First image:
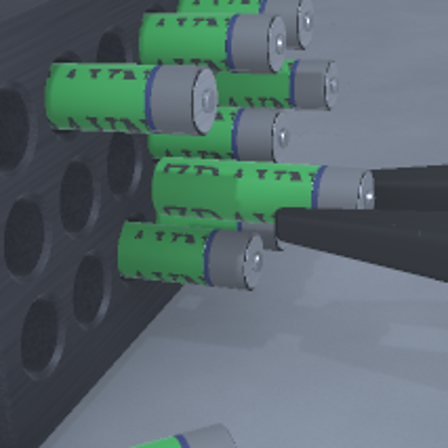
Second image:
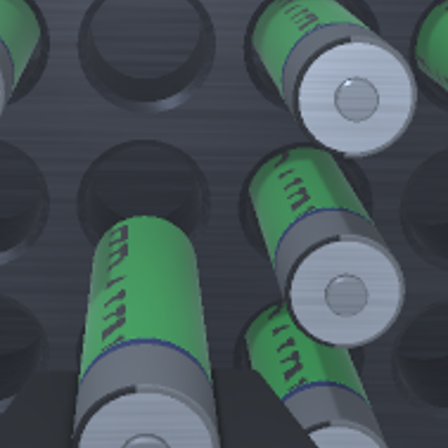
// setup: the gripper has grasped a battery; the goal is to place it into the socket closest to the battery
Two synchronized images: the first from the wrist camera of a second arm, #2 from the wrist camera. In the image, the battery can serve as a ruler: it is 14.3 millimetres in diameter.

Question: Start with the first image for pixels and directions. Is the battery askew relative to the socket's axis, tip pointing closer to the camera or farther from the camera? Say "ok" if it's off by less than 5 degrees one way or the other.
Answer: ok
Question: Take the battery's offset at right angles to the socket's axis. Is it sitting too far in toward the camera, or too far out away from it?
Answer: Too far out away from it
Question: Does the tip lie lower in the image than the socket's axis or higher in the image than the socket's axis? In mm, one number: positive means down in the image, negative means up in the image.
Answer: 5
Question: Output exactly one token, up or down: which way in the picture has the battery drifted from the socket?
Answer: down
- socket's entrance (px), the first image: (125, 162)
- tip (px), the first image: (162, 185)
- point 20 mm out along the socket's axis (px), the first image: (201, 167)
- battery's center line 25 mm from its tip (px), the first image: (260, 192)
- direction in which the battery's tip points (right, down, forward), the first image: [-0.90, -0.11, 0.42]
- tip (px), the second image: (144, 264)
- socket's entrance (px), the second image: (144, 204)
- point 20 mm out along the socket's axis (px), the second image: (144, 253)
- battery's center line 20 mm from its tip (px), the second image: (145, 324)
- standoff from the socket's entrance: 9 mm
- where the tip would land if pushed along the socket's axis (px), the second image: (144, 240)
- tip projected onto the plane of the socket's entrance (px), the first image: (127, 183)
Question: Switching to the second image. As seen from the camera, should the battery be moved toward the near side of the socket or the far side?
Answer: near
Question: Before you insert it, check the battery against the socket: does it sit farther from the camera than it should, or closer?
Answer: Farther
